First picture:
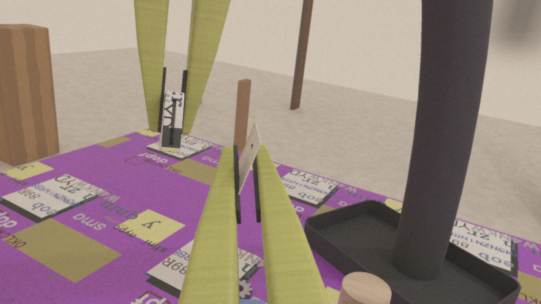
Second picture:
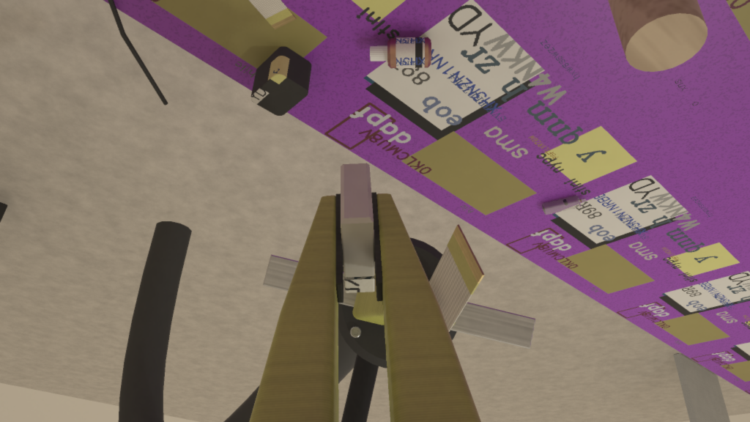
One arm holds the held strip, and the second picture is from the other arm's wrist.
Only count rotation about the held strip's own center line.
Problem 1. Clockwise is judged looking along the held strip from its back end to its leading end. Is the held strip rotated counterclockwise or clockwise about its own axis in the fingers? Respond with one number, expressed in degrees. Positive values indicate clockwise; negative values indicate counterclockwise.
25.8
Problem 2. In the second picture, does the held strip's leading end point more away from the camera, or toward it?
Toward
